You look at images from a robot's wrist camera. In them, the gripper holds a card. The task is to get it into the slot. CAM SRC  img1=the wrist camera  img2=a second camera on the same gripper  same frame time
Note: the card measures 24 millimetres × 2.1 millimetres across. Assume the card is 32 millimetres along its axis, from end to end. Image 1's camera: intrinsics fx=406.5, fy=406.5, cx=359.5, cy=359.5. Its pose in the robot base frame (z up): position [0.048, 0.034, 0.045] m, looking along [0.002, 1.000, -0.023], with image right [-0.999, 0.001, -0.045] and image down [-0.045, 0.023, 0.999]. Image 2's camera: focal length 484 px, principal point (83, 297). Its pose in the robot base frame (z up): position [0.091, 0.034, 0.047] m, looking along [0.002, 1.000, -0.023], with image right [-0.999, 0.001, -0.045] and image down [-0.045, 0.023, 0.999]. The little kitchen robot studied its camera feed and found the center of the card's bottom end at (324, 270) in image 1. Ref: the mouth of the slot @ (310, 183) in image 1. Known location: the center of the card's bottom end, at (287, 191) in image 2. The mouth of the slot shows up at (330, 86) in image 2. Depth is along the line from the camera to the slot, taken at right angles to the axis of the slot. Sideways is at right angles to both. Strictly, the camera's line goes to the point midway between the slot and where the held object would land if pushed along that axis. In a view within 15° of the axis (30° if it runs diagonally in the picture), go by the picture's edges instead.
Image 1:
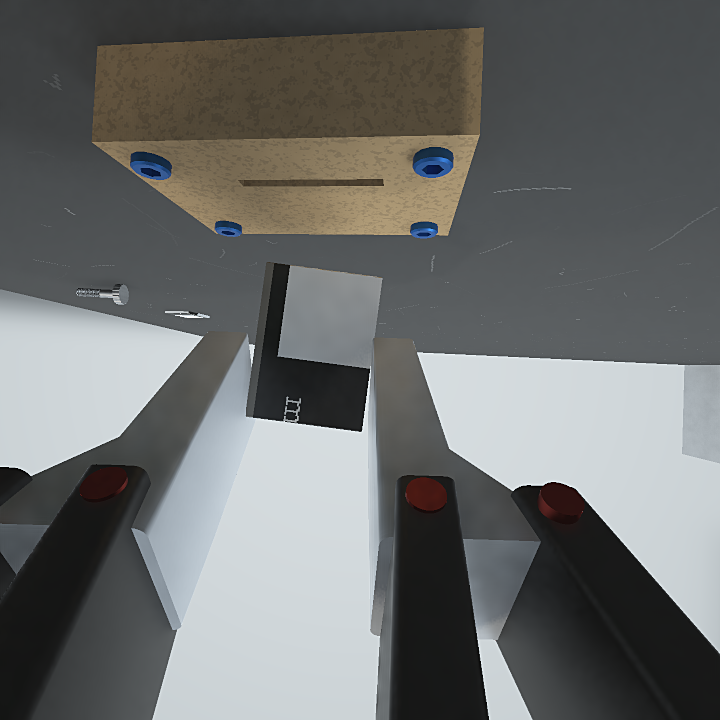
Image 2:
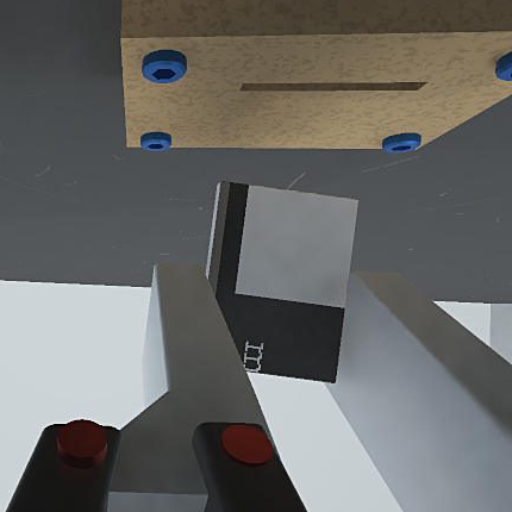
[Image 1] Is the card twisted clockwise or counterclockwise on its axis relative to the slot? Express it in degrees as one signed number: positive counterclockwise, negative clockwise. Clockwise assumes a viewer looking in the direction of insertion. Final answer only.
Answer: -7

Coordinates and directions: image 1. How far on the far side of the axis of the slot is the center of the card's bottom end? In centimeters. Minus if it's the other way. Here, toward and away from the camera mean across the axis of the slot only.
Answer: 1.65

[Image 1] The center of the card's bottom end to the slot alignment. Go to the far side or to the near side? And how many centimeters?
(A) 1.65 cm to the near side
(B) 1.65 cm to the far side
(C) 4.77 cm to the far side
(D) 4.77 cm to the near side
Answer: A

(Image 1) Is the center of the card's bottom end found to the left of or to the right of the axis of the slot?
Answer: Right

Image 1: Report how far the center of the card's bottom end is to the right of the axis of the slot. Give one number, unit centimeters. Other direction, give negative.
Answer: 0.34

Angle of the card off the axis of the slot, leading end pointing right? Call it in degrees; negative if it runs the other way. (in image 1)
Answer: 5

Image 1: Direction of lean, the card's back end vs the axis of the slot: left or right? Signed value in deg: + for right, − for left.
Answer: -5

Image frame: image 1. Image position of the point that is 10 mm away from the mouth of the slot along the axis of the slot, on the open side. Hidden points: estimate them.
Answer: (307, 242)

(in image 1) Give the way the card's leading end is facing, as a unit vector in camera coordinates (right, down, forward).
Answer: [0.13, -0.99, 0.02]

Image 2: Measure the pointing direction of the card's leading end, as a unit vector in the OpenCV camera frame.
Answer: [0.13, -0.99, 0.02]

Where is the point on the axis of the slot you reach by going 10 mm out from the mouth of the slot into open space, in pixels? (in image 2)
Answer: (327, 157)

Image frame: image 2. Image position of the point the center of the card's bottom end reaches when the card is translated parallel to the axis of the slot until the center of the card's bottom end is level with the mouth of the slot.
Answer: (289, 131)

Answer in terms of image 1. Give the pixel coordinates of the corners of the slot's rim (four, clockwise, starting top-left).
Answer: (237, 180), (383, 179), (383, 185), (243, 186)

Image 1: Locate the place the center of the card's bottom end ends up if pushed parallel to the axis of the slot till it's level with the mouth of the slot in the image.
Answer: (327, 220)
